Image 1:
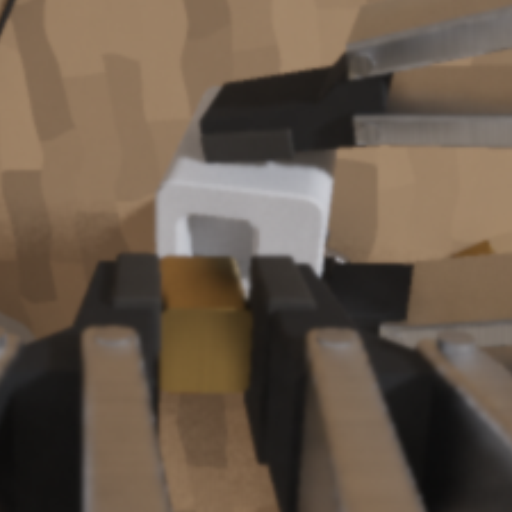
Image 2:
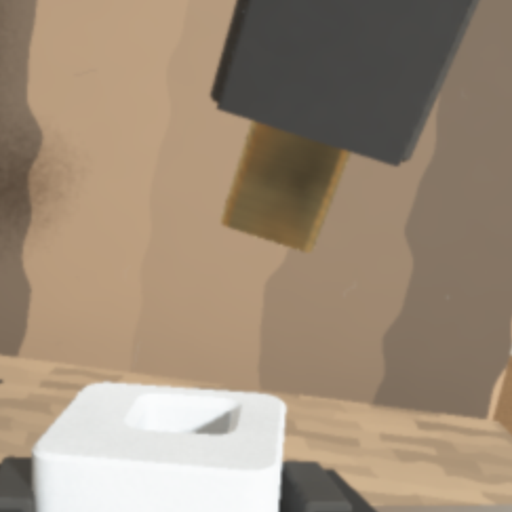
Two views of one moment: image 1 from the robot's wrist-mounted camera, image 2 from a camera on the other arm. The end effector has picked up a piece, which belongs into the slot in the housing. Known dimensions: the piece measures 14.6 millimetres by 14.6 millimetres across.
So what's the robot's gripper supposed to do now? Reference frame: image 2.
Tilt the piece's rear end 15° left and 15° away from the camera, pivoting on its leading end. Shift the piece 12 mm left and 3 mm away from the camera. Then slide it straight in.
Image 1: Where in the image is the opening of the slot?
[217, 251]
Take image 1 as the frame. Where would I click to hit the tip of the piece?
[197, 292]
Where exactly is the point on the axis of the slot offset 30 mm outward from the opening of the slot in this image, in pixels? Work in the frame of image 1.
[189, 333]
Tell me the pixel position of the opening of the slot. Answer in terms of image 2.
[184, 412]
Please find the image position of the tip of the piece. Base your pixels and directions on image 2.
[269, 222]
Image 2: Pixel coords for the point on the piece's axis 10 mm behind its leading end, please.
[290, 161]
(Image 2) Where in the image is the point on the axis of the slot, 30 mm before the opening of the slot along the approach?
[190, 235]
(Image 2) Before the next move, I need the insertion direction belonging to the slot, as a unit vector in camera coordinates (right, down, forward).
[-0.02, 0.95, 0.31]
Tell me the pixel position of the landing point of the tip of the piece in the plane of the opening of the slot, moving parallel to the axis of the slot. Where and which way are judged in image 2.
[257, 422]
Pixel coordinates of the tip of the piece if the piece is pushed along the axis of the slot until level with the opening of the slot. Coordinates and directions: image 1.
[226, 205]
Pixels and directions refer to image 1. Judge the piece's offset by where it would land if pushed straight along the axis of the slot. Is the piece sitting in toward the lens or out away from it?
in
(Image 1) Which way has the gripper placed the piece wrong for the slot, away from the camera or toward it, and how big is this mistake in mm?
Toward the camera, 12 mm.
